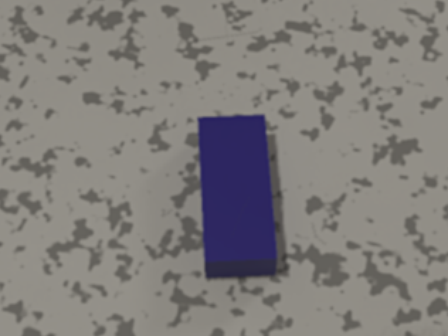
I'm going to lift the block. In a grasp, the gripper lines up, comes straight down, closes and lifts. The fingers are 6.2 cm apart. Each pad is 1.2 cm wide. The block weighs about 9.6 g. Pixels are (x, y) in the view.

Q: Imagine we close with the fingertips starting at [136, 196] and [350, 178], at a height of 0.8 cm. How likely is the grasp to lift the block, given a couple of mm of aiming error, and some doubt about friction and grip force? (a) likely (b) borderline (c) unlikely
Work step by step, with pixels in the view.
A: Way in: clear.
The fingers overlap it by 0.3 cm from their tips.
Width at the pads: 2.0 cm
Once gripped, the pads press on it head-on.
Weight: about 9.6 g
Center of mass: [235, 194], 0.1 cm horizontally from the middle of where it's gripped
The pads can hold that.
Answer: a
